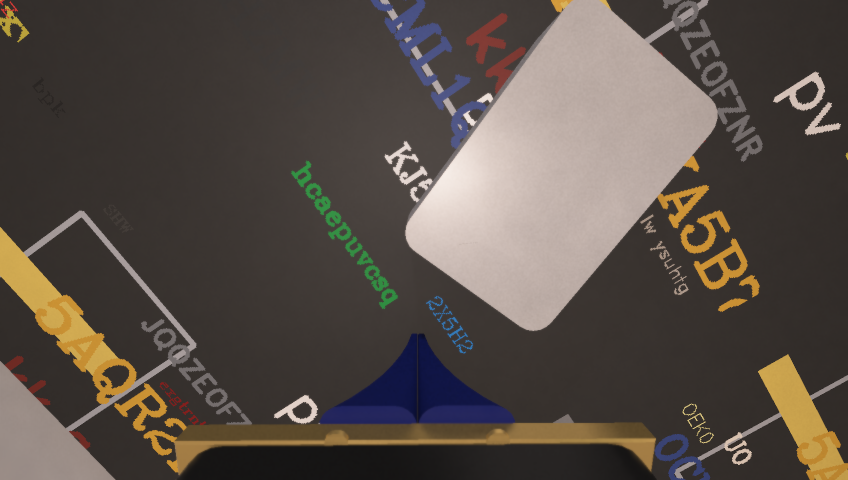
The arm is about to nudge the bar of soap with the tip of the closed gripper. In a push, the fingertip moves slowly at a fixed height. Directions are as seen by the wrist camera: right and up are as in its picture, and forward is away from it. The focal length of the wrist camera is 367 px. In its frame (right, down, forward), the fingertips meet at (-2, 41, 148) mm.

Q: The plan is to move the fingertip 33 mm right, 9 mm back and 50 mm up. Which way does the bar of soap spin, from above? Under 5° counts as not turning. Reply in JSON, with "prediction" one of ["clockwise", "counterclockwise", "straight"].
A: {"prediction": "straight"}

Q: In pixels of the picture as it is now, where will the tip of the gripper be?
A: (505, 215)

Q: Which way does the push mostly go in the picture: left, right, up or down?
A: up
